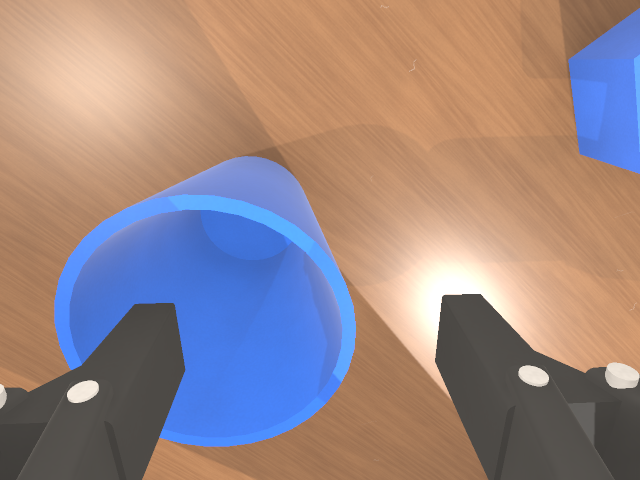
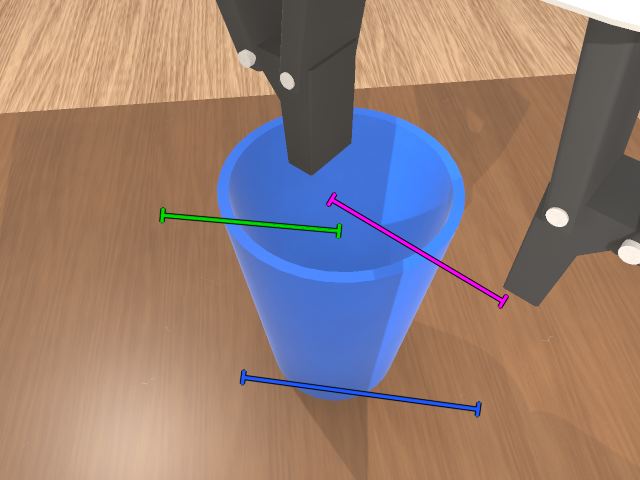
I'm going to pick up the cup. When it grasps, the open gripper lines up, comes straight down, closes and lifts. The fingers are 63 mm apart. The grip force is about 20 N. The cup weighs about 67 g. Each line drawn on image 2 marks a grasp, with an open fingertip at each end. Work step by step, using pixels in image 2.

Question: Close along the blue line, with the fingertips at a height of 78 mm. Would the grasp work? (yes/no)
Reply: Open fingertips: [243, 377] and [478, 409]
Way in: clear.
Between the pads: nothing. They close 10 mm to the side of it.
Answer: no
